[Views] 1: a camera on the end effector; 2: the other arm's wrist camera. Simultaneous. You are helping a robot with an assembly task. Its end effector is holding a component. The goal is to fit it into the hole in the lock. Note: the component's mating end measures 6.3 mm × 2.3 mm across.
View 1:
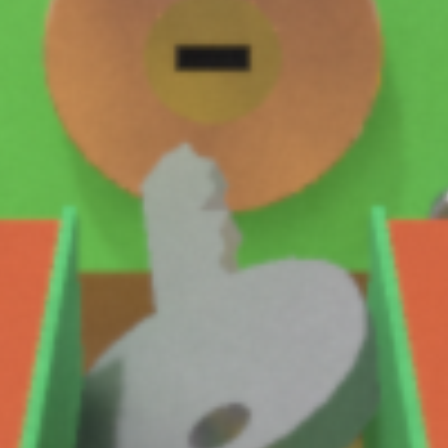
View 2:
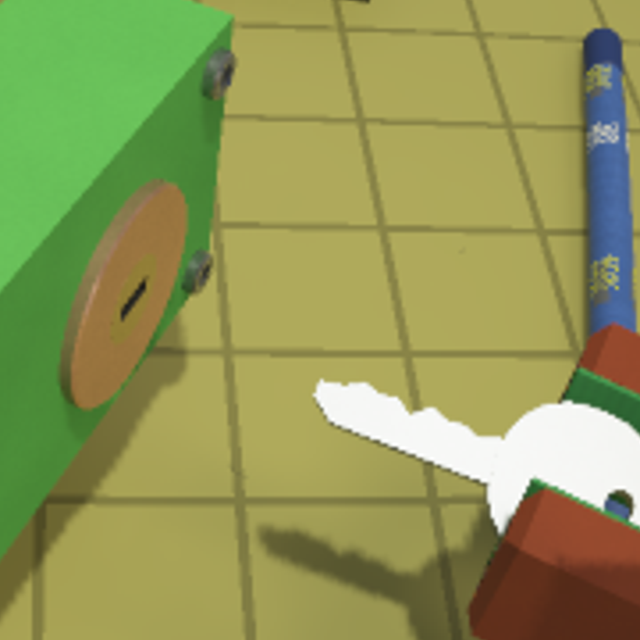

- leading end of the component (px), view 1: (183, 160)
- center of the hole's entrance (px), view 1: (212, 58)
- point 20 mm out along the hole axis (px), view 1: (211, 133)
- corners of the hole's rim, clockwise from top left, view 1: (174, 43), (250, 43), (250, 72), (175, 72)
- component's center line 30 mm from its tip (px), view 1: (217, 365)
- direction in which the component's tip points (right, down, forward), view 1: [-0.09, -0.40, 0.91]
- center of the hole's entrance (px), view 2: (133, 298)
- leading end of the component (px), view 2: (317, 390)
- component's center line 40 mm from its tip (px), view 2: (622, 510)
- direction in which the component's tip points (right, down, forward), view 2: [-0.91, -0.36, 0.20]
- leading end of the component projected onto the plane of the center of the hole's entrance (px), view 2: (125, 309)
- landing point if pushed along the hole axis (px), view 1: (189, 58)
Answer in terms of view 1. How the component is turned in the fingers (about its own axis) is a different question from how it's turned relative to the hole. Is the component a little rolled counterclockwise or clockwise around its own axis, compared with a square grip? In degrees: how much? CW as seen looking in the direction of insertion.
counterclockwise, 27.2 degrees
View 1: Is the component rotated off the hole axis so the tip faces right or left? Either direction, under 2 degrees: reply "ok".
left
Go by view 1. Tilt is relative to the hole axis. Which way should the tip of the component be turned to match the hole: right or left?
Right
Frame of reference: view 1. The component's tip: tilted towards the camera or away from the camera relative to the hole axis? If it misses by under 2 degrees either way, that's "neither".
towards
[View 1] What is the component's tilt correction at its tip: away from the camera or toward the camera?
The tip needs 4.1° away from the camera.
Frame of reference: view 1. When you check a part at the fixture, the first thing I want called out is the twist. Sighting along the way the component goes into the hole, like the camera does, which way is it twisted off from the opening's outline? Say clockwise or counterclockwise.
counterclockwise
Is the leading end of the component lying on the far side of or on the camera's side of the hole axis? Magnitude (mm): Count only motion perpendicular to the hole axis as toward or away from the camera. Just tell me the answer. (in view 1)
far side, 0.1 mm
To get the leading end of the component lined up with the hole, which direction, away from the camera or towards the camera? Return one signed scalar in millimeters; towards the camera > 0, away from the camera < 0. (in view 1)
0.1
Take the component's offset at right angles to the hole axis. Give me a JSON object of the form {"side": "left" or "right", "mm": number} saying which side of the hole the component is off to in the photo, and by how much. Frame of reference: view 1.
{"side": "left", "mm": 2.1}
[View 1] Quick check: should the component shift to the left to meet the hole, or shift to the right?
It should shift to the right.
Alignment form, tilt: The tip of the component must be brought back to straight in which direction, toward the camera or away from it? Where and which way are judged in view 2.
The tip must be brought back 6.7° away from the camera.
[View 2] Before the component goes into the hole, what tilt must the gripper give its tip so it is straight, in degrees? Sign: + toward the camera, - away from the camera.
-6.7°
